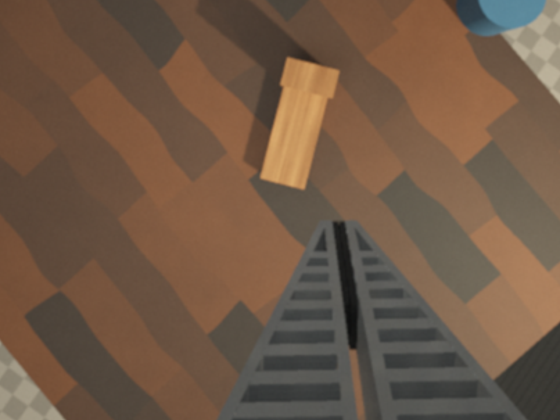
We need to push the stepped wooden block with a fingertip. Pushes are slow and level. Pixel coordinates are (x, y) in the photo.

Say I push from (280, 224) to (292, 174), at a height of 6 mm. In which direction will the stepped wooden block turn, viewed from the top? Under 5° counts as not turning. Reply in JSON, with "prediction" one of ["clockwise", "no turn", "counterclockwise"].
{"prediction": "no turn"}
